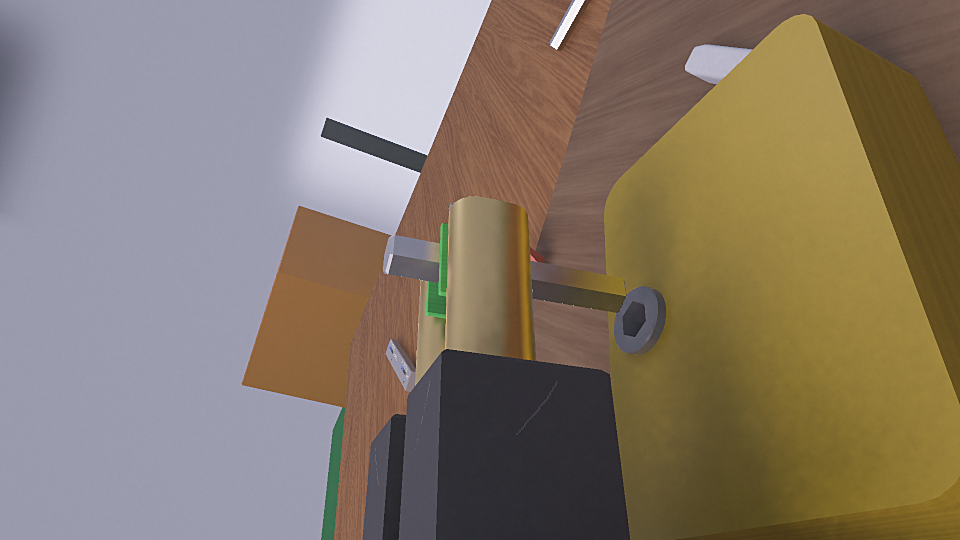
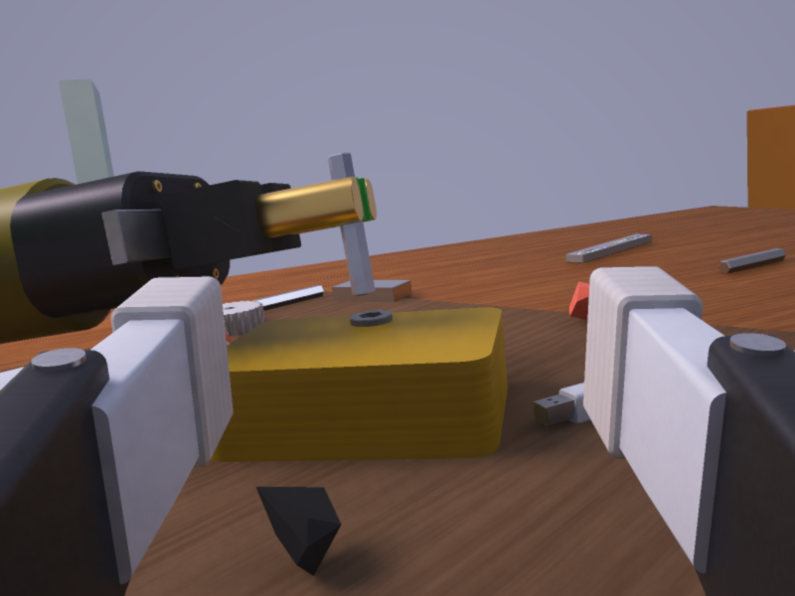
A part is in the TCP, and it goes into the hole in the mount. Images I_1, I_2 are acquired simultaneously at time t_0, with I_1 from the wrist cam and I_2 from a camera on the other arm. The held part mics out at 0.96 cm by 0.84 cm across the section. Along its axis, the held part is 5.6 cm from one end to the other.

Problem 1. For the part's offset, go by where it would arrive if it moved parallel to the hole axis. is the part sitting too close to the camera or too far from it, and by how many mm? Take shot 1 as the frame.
too close to the camera, 5.7 mm

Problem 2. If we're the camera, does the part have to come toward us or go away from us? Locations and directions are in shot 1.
away from us

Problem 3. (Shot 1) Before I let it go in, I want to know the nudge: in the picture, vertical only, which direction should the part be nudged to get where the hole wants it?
Down

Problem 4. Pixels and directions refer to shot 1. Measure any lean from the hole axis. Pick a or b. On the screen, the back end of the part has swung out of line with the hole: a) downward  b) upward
a
